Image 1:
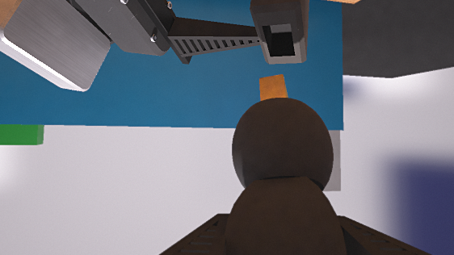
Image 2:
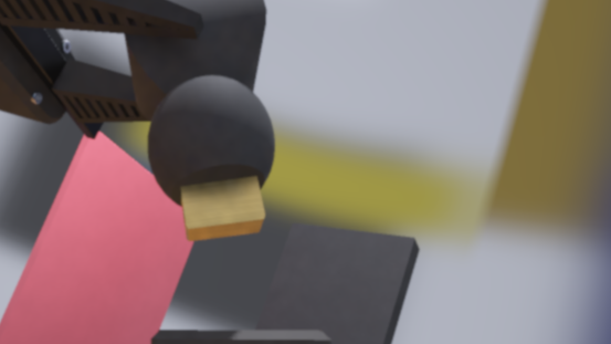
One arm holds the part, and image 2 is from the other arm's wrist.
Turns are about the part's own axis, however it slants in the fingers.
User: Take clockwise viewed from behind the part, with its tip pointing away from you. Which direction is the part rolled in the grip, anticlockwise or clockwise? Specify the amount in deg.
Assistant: 13° anticlockwise
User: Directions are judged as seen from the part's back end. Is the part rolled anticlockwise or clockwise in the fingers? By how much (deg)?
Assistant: 13° anticlockwise
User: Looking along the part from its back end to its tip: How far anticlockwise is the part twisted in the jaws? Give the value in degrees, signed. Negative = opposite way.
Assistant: +13
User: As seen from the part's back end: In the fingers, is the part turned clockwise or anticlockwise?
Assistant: Anticlockwise
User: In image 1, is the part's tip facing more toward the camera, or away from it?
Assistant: Away
